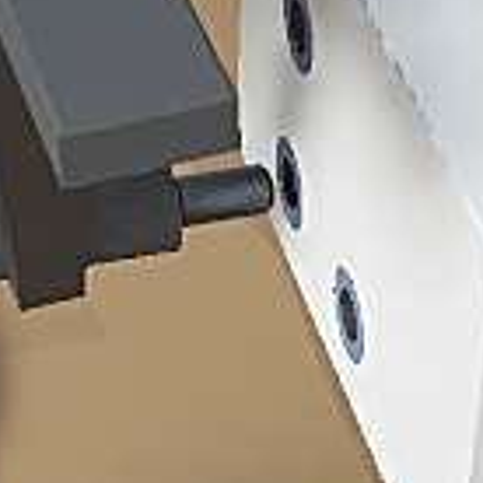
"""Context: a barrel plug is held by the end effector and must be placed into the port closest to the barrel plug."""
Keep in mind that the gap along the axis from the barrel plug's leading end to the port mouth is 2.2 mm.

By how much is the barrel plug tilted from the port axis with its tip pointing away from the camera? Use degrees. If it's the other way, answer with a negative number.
0
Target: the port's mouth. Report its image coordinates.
[289, 183]
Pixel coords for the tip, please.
[269, 187]
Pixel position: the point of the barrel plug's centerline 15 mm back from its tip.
[133, 209]
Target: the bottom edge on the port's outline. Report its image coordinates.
[293, 210]
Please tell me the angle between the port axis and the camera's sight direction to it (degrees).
76 degrees
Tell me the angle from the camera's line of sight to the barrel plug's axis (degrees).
76 degrees
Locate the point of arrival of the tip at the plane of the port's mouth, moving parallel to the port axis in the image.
[289, 184]
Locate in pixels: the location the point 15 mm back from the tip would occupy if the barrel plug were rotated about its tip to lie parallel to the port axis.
[133, 209]
